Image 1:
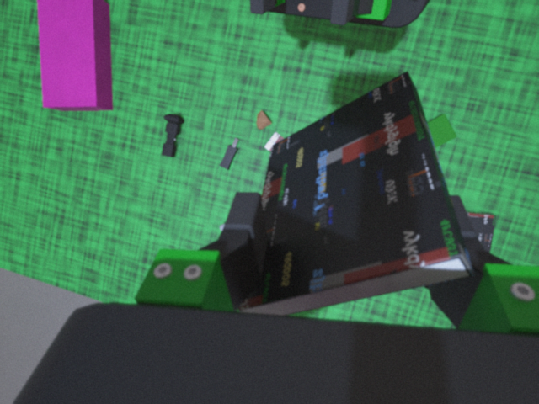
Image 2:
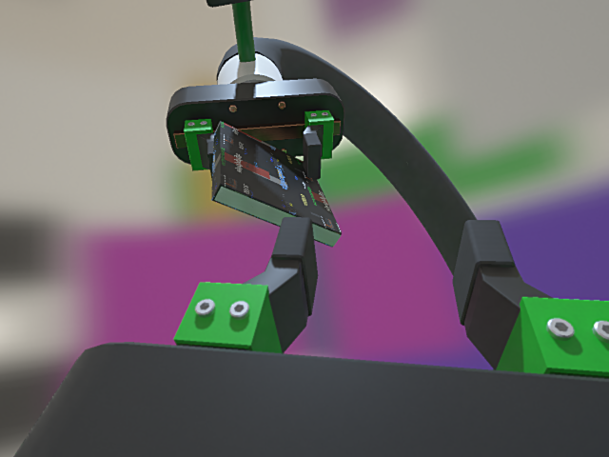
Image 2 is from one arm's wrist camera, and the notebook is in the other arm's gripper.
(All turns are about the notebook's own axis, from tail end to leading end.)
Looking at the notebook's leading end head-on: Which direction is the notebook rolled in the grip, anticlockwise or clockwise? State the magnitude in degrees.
32 degrees clockwise
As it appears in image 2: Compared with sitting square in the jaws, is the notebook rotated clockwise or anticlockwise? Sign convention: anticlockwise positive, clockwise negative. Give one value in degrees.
-32
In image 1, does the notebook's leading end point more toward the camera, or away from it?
away
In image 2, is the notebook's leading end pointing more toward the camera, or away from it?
toward
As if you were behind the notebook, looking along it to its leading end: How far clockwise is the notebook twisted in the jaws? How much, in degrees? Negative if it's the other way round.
-32
